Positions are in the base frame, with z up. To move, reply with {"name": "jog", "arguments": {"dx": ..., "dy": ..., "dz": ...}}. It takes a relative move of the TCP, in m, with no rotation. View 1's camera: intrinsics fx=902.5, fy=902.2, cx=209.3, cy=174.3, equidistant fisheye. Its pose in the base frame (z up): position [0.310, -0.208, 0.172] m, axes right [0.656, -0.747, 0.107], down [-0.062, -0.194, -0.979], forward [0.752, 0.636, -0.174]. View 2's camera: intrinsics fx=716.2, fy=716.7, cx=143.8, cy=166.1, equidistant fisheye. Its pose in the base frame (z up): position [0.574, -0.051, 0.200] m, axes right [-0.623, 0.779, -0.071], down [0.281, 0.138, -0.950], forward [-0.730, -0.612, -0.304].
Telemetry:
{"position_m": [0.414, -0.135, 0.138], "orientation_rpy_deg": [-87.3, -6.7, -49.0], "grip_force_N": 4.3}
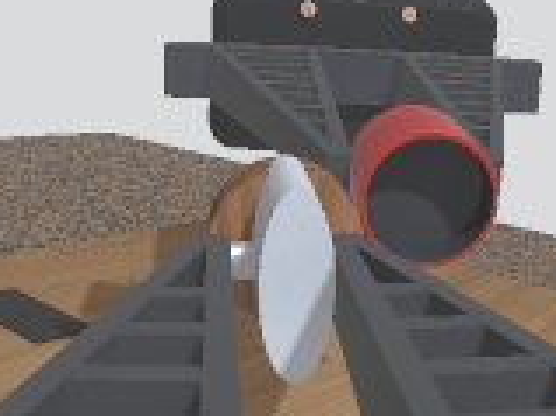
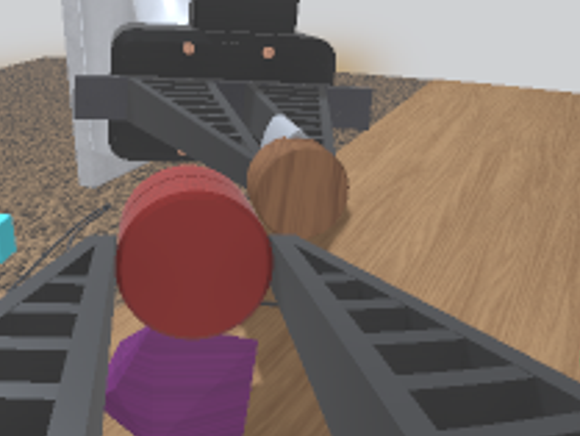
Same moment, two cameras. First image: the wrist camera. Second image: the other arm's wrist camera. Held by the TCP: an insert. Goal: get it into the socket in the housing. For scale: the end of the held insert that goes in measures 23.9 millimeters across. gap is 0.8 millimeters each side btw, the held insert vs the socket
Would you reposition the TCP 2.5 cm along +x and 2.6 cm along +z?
{"name": "jog", "arguments": {"dx": 0.025, "dy": 0.000, "dz": 0.026}}
